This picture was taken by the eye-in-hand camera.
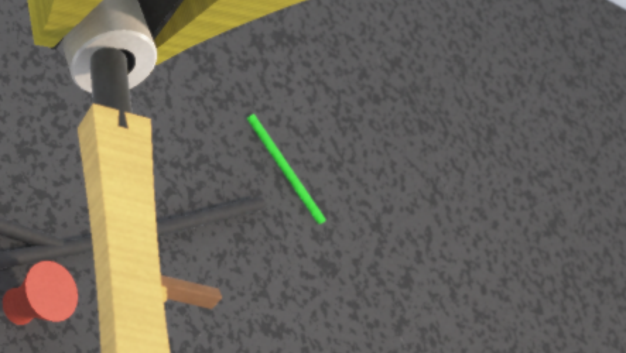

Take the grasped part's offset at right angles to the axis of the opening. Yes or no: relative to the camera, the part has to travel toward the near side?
No
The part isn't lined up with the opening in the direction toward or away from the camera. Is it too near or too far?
Too near
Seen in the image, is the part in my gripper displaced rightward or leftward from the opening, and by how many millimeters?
Leftward, 0.6 mm
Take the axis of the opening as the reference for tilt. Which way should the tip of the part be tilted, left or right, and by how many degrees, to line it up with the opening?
Left, 9 degrees
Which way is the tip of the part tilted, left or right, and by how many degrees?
Right, 9 degrees
